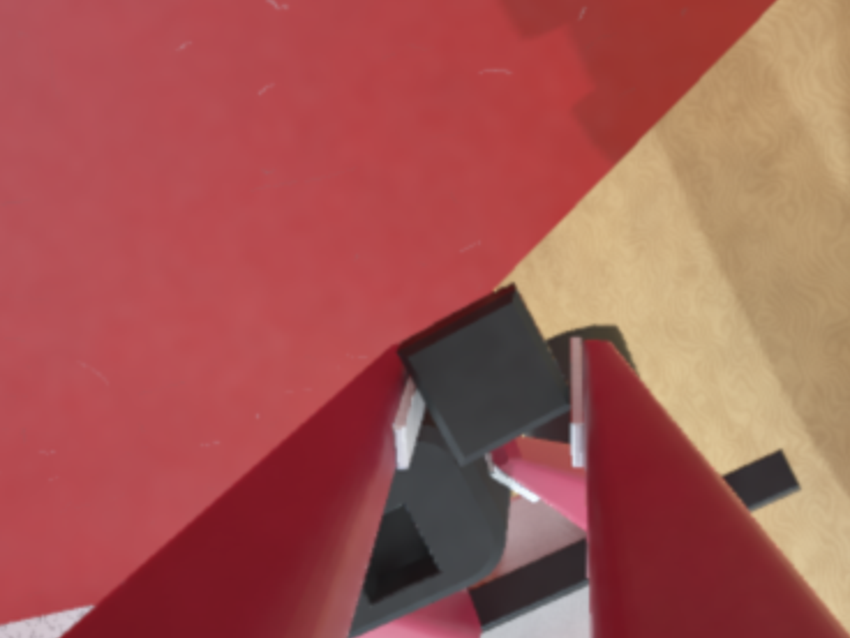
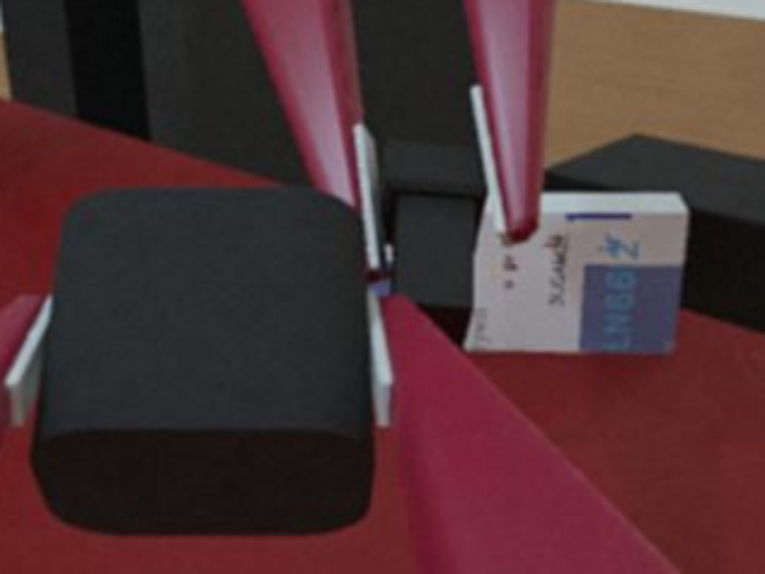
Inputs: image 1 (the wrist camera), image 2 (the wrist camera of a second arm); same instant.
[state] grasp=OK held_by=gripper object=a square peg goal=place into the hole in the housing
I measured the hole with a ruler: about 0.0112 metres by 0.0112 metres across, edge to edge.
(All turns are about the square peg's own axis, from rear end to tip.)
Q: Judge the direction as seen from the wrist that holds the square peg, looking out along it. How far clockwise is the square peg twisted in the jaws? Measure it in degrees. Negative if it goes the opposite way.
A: -26.7
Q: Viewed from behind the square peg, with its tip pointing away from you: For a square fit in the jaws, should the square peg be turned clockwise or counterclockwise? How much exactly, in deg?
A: 26.7 degrees clockwise
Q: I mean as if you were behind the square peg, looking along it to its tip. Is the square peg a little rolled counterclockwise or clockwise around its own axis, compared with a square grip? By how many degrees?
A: 26.7 degrees counterclockwise
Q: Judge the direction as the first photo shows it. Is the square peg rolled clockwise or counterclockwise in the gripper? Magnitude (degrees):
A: 26.7 degrees counterclockwise
